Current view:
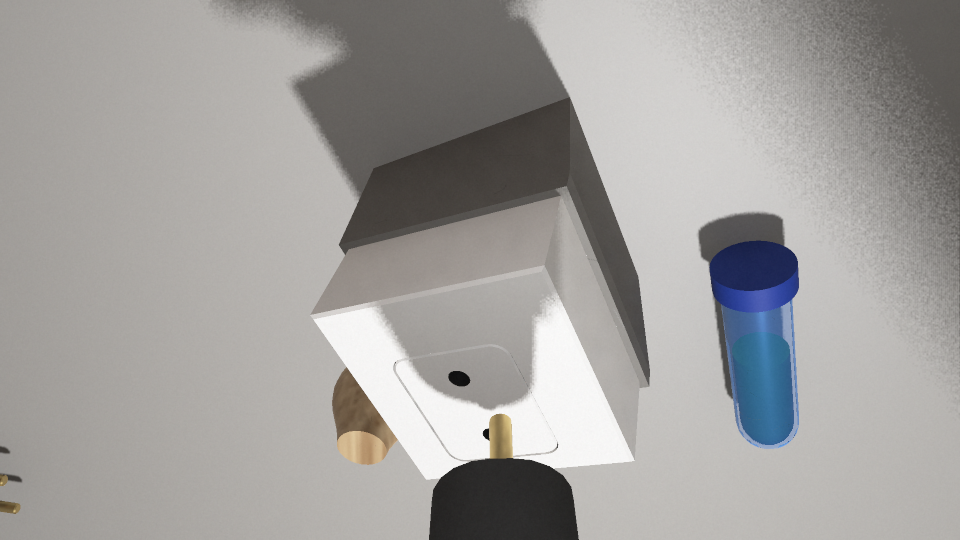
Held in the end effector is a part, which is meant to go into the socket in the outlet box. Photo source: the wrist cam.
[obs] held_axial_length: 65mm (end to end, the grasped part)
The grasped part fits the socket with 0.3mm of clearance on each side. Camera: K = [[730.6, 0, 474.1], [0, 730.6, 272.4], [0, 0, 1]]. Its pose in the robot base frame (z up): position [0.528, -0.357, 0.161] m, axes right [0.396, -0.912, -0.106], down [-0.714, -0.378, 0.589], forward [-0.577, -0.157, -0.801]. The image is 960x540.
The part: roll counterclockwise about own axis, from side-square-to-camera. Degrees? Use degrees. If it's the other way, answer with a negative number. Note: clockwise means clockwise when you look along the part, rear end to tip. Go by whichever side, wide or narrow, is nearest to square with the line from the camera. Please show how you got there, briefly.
Across its tip, its midline runs from [490, 454] to [511, 453]
Square to the camera, that would run from [490, 454] to [511, 453]
So it's rolled about 0°
=> 0
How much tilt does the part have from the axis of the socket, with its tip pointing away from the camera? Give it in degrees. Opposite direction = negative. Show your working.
If it were straight, the part would be seen about 54° from end-on
It's seen about 47° from end-on
Its rear end leans 54 - 47 = 7° toward the camera, so its tip points away from the camera
=> 7
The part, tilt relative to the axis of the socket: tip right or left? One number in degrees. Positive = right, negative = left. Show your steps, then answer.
Tip at [501, 453]
10 mm back along its center line: [502, 493]
If it were straight, that would be at [491, 495]
The difference has a component of 9.9 px right
At about 5.23 px/mm, that's 9.9 / 5.23 = 1.9 mm
Its rear end leans asin(1.9 / 10) = 11° that way, so its tip points left
=> -11
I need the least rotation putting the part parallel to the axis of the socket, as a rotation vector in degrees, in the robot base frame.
[-9, -10, 0]
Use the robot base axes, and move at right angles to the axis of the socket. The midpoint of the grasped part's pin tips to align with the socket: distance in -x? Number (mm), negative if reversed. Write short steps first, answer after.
Move right ≈ -7.6 mm, along [0.24, -0.96, 0.10]
Move away from the camera ≈ 6.6 mm, along [-0.97, -0.25, -0.07]
x: -7.6 × 0.24 + 6.6 × -0.97 = -8.2 mm
=> 8.2
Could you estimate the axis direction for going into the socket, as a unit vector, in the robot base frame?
[0.09, -0.08, -0.99]
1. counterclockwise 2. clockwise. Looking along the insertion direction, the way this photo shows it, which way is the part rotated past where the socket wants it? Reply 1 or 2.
2
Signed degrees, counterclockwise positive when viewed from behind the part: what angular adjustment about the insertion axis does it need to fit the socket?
+21
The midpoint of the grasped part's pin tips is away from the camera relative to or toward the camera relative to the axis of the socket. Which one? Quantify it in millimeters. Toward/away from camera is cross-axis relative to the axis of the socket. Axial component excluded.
Toward, 6.6 mm
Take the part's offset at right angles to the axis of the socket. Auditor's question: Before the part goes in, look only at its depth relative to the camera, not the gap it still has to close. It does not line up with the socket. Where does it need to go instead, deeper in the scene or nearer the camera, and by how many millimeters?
Deeper in the scene, 6.6 mm
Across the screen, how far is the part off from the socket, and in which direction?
7.6 mm to the right
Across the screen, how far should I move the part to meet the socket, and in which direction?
7.6 mm to the left
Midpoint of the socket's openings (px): [476, 407]
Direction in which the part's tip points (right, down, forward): [0.01, -0.55, 0.84]
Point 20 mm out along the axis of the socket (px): [455, 481]
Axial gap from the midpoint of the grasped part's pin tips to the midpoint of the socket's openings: 15.2 mm
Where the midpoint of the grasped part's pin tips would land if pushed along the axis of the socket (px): [514, 398]
